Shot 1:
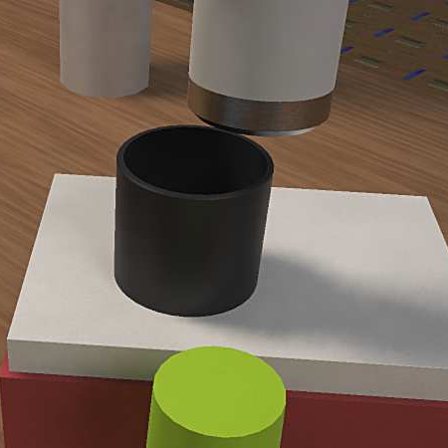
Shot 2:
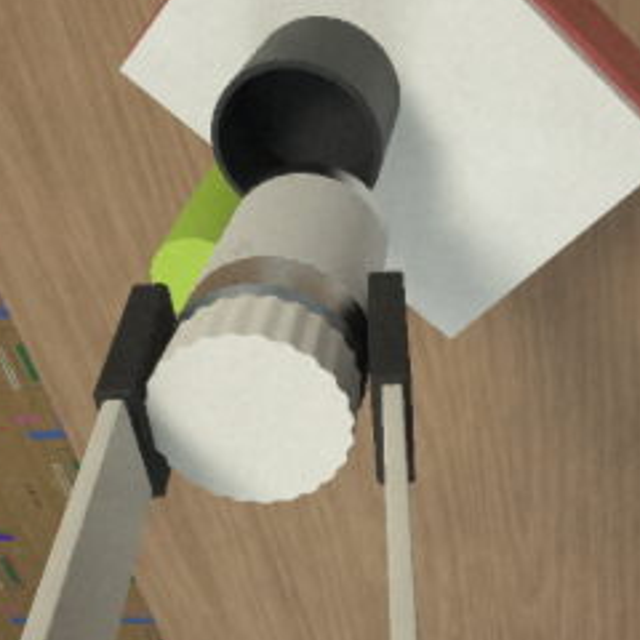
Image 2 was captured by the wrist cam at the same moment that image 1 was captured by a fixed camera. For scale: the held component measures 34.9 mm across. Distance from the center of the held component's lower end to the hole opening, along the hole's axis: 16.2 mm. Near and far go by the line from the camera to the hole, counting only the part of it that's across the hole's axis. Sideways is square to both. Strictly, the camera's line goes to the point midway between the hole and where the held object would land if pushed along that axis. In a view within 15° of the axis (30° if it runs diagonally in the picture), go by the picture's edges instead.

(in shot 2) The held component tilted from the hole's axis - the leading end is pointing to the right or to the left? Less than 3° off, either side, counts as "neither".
neither
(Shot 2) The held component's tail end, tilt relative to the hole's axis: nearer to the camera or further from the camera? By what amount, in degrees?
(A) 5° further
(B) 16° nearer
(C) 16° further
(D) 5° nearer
D
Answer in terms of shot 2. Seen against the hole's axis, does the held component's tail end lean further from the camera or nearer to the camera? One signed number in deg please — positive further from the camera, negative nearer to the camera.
-5
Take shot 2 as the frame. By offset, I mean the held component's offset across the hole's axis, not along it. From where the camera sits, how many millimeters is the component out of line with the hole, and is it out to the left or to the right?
12 mm, to the right
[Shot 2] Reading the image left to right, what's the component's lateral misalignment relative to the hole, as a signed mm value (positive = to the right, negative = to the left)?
+12 mm
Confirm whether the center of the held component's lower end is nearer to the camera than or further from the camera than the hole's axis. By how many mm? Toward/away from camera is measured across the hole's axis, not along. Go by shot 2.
9 mm further
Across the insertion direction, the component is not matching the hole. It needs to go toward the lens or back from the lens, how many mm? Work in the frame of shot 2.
Toward the lens, 9 mm.
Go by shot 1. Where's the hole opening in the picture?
(195, 158)
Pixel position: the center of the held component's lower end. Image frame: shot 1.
(256, 114)
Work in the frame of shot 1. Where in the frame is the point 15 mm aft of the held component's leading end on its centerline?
(264, 53)
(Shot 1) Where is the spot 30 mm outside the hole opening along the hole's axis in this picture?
(204, 47)
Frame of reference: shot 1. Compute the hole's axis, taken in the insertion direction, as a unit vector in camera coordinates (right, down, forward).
[-0.04, 0.80, 0.60]
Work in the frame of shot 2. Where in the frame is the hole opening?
(296, 146)
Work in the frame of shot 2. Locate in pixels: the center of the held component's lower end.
(313, 231)
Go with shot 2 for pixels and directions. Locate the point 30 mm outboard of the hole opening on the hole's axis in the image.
(265, 203)
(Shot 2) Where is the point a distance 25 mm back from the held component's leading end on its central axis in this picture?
(296, 282)
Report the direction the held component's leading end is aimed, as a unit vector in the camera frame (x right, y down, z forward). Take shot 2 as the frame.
[0.04, -0.50, 0.87]
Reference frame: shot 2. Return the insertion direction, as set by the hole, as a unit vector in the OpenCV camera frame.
[0.10, -0.55, 0.83]
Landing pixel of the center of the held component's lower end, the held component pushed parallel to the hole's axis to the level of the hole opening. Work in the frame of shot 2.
(326, 200)
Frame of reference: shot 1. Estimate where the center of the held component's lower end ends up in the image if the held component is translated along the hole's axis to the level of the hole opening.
(249, 172)
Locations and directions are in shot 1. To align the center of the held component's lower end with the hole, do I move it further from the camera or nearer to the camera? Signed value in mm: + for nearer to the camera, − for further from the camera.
-5
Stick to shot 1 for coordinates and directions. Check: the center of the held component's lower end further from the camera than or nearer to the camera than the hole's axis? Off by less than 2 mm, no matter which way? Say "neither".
Nearer
